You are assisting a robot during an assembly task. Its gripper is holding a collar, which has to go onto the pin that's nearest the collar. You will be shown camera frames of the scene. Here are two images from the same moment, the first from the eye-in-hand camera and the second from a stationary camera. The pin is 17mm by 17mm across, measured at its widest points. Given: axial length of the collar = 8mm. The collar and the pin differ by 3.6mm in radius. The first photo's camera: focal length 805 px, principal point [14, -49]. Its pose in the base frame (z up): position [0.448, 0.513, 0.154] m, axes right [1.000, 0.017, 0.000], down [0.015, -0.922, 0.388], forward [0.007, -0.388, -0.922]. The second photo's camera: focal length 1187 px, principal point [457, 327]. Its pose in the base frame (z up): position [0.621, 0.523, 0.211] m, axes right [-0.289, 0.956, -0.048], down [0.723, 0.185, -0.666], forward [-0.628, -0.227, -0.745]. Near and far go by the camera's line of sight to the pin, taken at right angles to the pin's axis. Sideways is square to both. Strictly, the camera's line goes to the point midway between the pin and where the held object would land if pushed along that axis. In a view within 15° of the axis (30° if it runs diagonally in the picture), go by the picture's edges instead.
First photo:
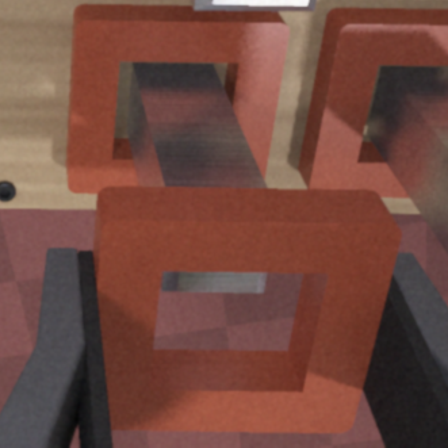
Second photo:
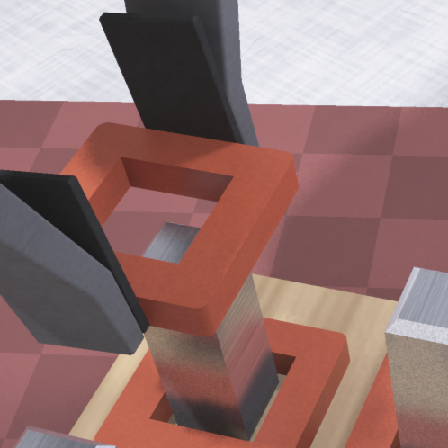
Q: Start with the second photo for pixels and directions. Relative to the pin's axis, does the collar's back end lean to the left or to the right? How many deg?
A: 0°
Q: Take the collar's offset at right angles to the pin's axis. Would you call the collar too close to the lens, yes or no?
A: No
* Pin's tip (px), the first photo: [221, 261]
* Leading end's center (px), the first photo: [223, 294]
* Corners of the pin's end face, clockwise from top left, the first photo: [184, 229], [267, 230], [256, 292], [177, 291]
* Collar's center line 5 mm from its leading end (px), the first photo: [230, 319]
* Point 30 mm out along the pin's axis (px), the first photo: [278, 439]
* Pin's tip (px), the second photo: [181, 250]
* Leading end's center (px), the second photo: [157, 237]
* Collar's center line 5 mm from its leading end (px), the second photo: [151, 218]
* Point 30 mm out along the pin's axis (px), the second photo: [143, 125]
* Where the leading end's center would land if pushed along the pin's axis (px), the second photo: [160, 247]
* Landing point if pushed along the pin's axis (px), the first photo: [219, 282]
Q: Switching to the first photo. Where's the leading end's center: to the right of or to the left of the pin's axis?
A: Left
